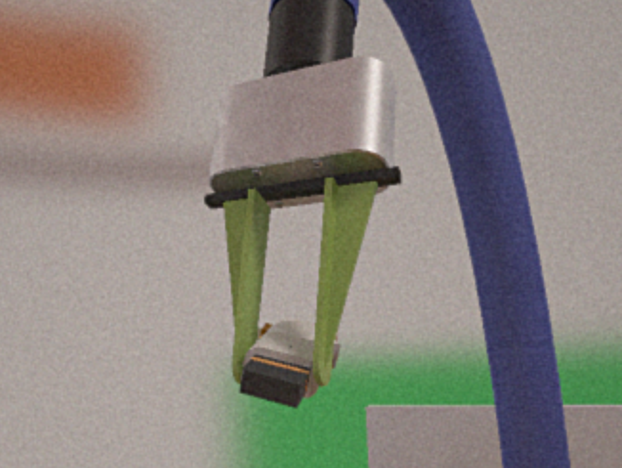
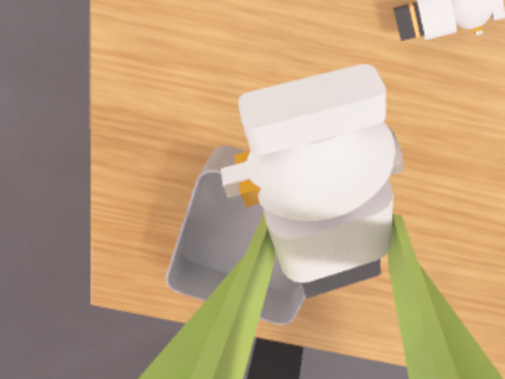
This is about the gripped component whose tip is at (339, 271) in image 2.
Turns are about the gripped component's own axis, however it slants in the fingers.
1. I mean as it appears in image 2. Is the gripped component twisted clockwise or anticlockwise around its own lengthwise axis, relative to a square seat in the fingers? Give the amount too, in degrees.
Anticlockwise, 18°
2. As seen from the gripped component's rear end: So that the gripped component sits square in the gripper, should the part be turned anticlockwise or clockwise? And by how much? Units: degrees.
Clockwise, 18°
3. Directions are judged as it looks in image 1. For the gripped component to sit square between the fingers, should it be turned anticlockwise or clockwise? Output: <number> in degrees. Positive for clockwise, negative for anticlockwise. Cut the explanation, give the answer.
-18
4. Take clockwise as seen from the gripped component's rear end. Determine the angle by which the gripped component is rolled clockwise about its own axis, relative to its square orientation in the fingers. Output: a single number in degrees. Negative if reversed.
-18
